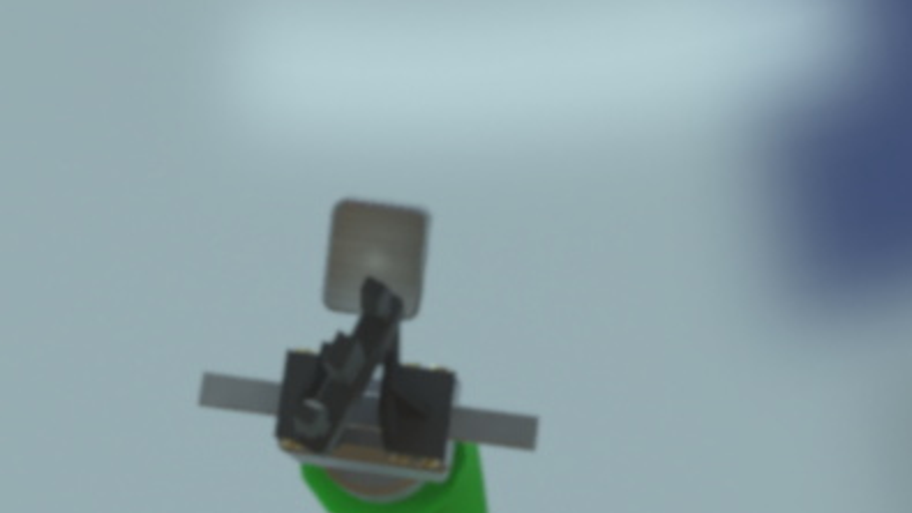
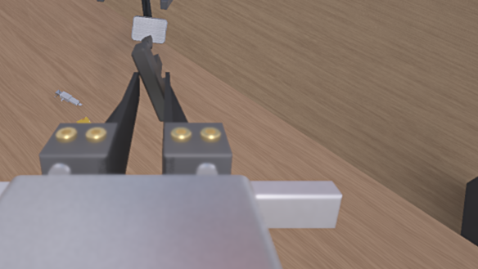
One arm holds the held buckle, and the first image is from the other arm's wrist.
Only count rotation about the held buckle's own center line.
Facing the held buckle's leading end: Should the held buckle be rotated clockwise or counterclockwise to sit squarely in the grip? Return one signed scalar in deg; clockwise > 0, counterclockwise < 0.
-20

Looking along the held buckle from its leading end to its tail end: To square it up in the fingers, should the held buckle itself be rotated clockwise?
No

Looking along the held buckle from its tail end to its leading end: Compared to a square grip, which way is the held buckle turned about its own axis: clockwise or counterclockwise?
Counterclockwise

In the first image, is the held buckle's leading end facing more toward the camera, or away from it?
Toward

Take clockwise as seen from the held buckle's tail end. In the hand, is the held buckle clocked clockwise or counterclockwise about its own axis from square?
Counterclockwise
